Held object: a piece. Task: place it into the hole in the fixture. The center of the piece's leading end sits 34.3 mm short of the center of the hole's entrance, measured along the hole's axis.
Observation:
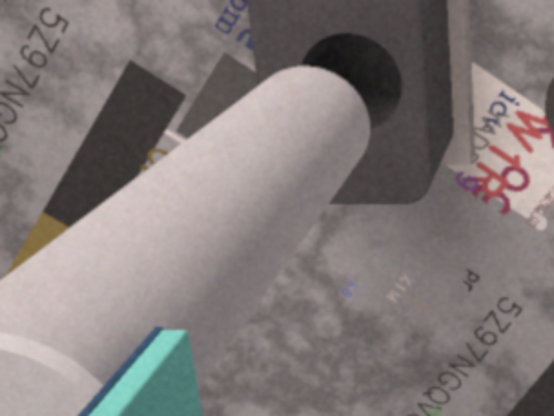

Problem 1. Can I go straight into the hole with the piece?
Yes. It's lined up and straight, so guide it straight in.
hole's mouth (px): (350, 83)
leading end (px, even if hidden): (311, 122)
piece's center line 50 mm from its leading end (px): (225, 211)
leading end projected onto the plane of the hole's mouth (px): (350, 83)
